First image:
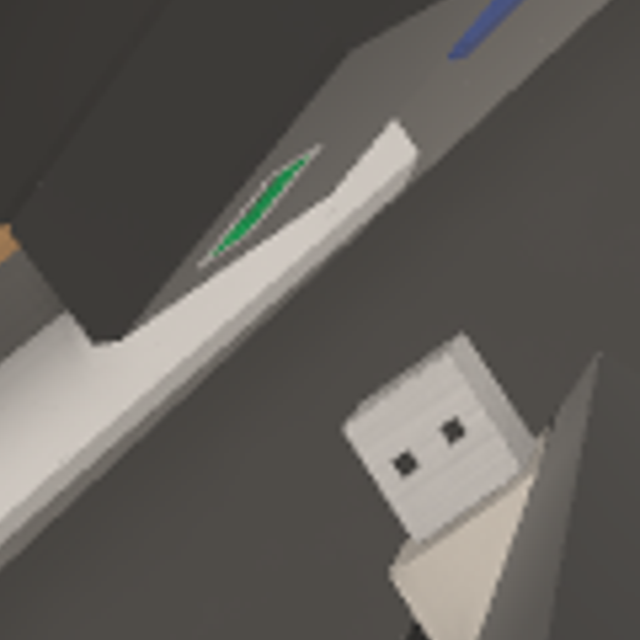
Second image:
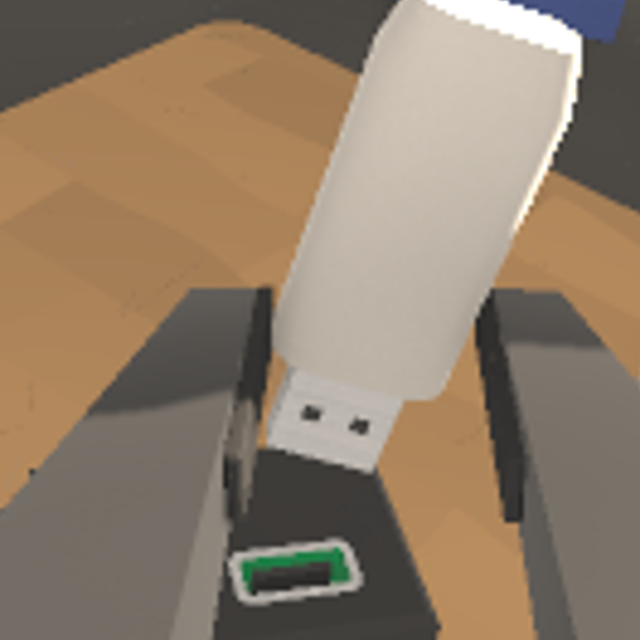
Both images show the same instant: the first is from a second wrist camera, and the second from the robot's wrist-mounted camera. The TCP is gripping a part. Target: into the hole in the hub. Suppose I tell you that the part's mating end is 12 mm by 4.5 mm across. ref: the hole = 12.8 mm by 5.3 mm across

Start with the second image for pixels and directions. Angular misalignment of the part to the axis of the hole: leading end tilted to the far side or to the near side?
Near side

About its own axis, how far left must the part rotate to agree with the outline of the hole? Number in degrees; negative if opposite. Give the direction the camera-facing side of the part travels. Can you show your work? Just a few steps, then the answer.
Across its leading end, its midline runs from (265, 433) to (371, 461)
Matched to the hole, that would run from (267, 444) to (368, 450)
So it's rolled about 17° left
Answer: -17

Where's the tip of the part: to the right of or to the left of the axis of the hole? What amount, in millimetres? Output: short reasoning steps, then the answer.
Leading end at (318, 447), hole at (295, 571)
Gap along the axis ≈ 20.2 mm
Pushed straight in, it lands at (295, 569)
Its miss has a component of 0.7 px left
Scale that way ≈ 8.5 px/mm
Offset = 0.7 / 8.5 = 0.1 mm
Answer: Left, 0.1 mm

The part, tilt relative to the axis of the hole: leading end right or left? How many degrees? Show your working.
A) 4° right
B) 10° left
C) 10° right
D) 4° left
Leading end at (318, 447)
50 mm back along its center line: (496, 19)
If it were straight, that would be at (400, 20)
The difference has a component of 96.4 px right
At about 11.68 px/mm, that's 96.4 / 11.68 = 8.3 mm
Its back end leans asin(8.3 / 50) = 10° that way, so its leading end points left
Answer: B
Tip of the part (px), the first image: (402, 378)
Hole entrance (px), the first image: (260, 205)
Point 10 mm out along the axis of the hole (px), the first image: (328, 290)
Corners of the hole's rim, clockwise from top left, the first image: (274, 176), (313, 150), (247, 232), (206, 260)
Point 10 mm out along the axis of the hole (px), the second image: (306, 513)
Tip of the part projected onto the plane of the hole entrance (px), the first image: (262, 204)
